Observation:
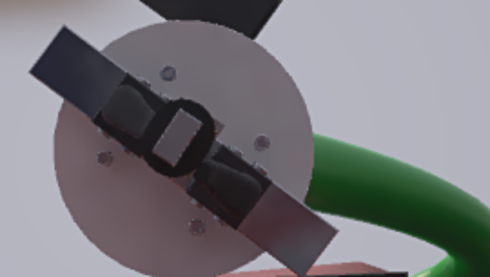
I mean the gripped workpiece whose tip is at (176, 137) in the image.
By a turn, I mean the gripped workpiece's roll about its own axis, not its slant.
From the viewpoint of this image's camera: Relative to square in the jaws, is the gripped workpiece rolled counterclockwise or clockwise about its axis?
counterclockwise

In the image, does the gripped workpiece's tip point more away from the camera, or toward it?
toward
